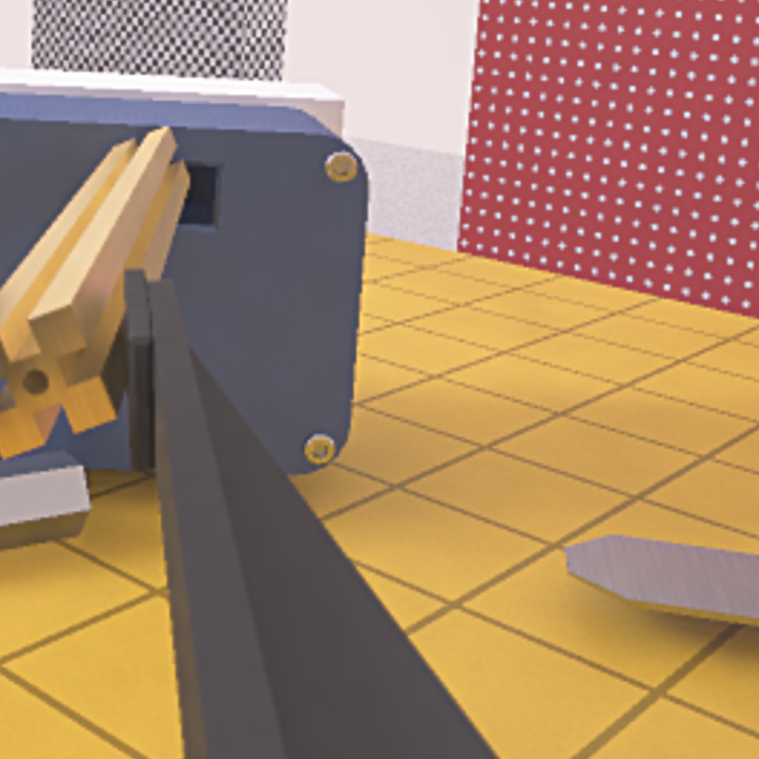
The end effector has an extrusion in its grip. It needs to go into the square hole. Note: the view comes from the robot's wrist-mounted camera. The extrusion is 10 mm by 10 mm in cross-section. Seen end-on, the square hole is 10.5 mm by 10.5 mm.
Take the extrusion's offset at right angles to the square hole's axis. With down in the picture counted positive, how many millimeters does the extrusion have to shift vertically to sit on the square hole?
6 mm

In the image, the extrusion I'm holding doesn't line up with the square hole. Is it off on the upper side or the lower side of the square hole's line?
upper

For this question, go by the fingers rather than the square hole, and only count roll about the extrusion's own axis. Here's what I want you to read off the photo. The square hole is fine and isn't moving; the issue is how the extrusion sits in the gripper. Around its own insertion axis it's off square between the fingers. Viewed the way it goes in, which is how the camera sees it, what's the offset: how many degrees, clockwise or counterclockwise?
21 degrees counterclockwise

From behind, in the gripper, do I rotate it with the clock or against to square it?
with

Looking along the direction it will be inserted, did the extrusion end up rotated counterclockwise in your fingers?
Yes

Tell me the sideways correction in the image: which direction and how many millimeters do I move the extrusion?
Right, 6 mm

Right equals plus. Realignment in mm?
6 mm

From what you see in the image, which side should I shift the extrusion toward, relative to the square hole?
The right

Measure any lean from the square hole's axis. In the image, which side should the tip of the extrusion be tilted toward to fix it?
Left

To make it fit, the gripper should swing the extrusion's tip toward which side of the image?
Left

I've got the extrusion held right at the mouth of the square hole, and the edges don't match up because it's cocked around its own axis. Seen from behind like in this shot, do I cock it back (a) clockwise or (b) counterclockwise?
a

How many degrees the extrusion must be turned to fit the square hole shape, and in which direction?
25° clockwise

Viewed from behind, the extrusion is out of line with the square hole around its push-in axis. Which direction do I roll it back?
Clockwise
